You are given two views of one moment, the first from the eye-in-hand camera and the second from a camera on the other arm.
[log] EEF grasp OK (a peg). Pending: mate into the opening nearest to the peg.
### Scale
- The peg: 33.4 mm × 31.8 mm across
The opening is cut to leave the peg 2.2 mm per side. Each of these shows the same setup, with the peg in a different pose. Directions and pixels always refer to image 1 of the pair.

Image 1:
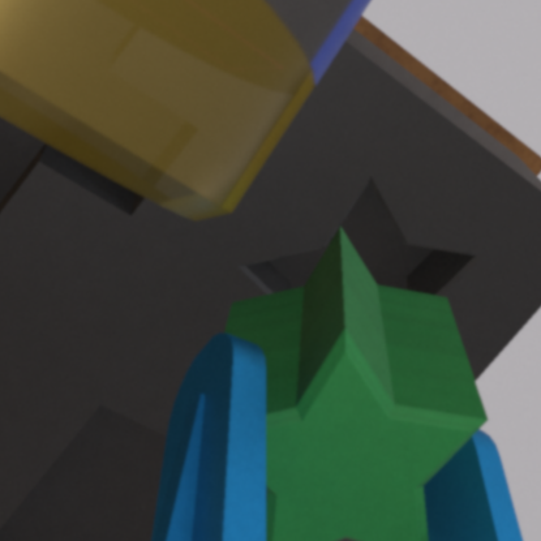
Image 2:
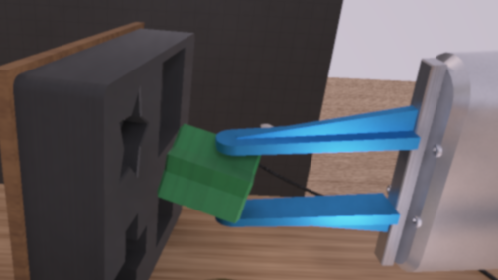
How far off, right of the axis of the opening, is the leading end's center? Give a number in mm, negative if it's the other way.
-5.2

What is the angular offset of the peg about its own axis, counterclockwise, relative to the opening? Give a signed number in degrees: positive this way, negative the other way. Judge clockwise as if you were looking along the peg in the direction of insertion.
+3

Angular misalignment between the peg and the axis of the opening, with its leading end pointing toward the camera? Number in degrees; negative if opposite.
-9
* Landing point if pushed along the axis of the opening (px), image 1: (325, 277)
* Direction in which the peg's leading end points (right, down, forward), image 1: [-0.07, -0.21, 0.97]

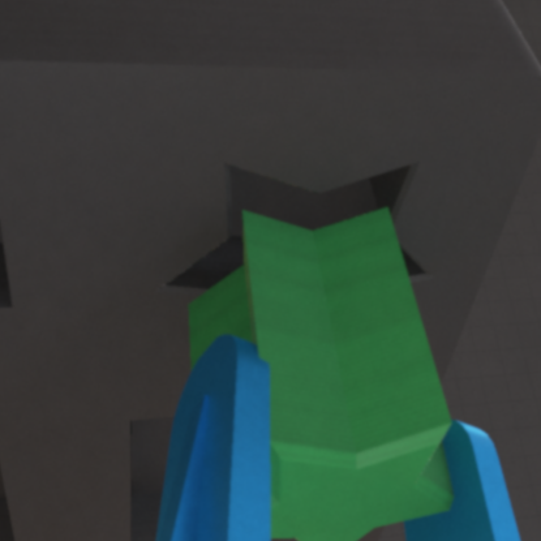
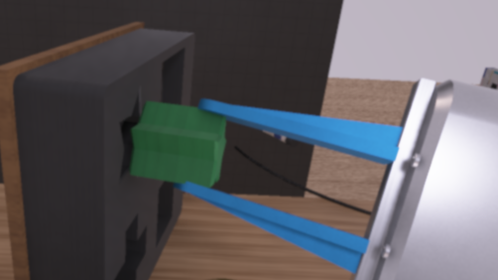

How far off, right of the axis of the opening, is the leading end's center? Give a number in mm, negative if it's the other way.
-1.1

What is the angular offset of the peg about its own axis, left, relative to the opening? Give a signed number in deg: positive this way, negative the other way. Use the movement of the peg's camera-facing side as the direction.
0

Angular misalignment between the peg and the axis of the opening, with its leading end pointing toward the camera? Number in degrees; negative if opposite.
0
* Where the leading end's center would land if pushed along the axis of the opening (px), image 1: (301, 259)
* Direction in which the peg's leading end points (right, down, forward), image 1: [-0.21, -0.64, 0.74]
